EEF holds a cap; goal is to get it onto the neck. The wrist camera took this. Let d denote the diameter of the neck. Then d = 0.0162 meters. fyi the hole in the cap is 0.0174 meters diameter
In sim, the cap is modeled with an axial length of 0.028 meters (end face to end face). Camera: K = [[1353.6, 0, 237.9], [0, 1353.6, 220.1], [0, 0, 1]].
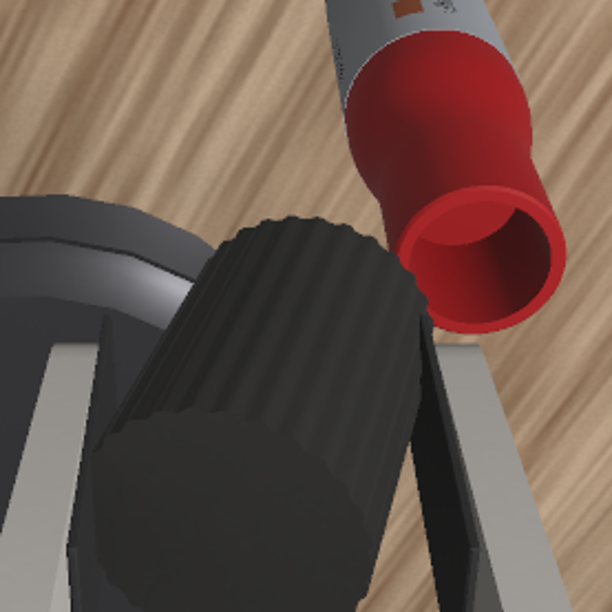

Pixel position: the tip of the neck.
(480, 264)

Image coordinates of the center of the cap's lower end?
(312, 325)

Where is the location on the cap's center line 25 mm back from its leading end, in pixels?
(233, 509)

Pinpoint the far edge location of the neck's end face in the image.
(491, 334)

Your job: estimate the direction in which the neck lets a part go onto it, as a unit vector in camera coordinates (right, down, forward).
[0.00, -0.48, 0.88]

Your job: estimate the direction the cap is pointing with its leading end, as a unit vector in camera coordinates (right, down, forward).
[0.27, -0.46, 0.85]

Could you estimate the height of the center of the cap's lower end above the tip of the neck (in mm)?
10 mm

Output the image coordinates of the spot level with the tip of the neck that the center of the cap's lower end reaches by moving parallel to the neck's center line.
(306, 264)

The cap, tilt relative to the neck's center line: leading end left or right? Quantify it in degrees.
right, 15 degrees

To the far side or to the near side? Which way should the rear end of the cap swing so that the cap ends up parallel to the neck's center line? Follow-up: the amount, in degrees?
far side, 4 degrees

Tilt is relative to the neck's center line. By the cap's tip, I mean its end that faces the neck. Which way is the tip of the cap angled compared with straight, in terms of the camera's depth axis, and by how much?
Away from the camera, 4°
